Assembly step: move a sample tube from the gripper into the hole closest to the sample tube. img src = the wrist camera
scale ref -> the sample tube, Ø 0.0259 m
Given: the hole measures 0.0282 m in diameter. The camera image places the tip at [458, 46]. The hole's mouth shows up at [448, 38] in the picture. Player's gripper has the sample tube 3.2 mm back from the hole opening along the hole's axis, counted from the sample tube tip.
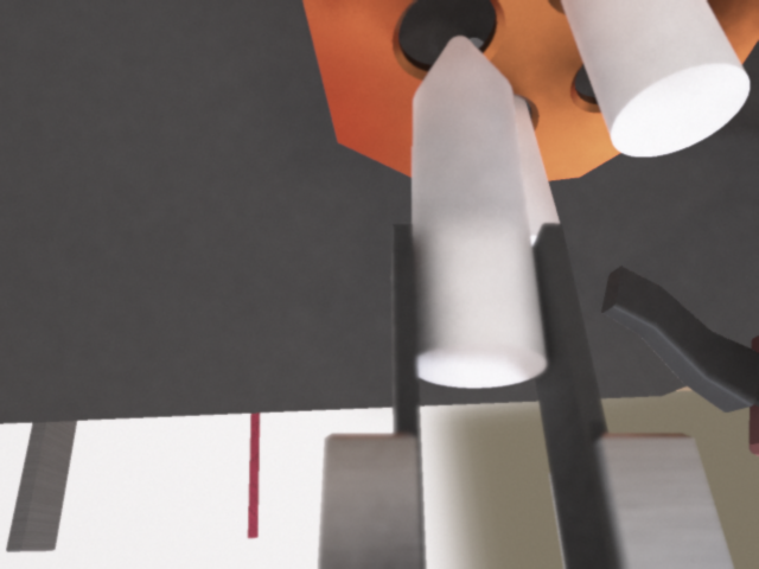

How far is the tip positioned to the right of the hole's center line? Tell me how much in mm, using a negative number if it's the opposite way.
2.3
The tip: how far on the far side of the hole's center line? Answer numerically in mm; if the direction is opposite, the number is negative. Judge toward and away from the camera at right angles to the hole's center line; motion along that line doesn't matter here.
1.0
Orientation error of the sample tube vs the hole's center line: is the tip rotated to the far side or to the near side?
Far side
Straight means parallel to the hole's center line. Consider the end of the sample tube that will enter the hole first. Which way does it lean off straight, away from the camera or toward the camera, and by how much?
Away from the camera, 3.9°
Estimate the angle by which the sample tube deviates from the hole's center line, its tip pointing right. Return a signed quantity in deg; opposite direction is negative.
5.9
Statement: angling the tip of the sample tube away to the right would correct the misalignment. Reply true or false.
false
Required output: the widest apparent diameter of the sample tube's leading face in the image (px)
24
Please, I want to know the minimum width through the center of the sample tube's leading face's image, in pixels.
20
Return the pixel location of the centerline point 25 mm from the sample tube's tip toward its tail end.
[462, 110]
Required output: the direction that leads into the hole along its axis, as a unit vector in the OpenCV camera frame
[-0.08, -0.89, 0.44]
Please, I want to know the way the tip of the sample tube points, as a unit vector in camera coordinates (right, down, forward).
[0.03, -0.88, 0.47]
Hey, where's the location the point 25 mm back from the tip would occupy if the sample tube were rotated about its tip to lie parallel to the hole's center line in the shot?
[473, 112]
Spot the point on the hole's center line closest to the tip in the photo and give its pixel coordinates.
[450, 45]
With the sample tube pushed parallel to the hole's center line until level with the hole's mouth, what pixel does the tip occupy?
[457, 38]
